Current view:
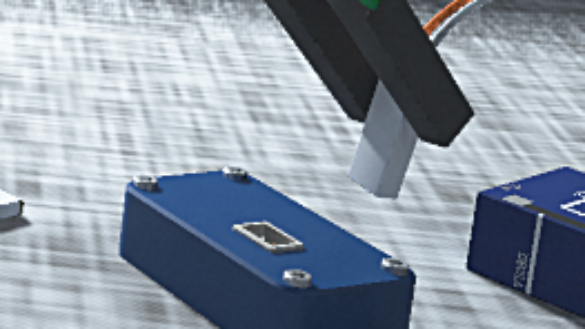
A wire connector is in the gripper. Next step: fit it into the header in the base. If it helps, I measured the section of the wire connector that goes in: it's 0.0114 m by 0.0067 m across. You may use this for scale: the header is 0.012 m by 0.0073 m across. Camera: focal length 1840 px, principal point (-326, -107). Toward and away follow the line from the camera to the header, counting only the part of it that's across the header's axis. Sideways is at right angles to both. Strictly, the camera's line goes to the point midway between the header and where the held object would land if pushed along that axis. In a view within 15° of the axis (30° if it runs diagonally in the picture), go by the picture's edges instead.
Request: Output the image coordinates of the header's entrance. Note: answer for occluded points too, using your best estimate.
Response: (268, 234)

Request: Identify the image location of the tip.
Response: (371, 187)

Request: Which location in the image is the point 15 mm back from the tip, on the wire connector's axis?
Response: (391, 130)

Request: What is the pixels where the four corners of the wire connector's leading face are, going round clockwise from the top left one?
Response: (345, 176), (368, 177), (398, 199), (375, 197)

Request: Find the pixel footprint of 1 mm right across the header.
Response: 4.5

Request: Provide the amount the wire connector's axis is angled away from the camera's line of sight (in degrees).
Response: 72

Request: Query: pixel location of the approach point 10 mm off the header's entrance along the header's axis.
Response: (273, 194)

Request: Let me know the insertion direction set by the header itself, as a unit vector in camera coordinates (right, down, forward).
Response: [-0.05, 0.97, 0.22]

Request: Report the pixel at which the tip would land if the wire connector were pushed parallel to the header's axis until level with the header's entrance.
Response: (366, 225)

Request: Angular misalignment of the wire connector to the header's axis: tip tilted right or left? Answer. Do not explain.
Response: left

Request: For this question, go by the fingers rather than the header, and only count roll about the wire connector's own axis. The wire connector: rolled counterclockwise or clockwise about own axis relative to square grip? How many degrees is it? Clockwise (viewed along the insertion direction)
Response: 6 degrees clockwise

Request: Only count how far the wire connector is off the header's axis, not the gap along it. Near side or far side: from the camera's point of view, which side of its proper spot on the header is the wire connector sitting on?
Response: Far side

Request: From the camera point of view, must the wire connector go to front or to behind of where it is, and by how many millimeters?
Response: To front, 18 mm

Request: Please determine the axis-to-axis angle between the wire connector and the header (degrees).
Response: 9
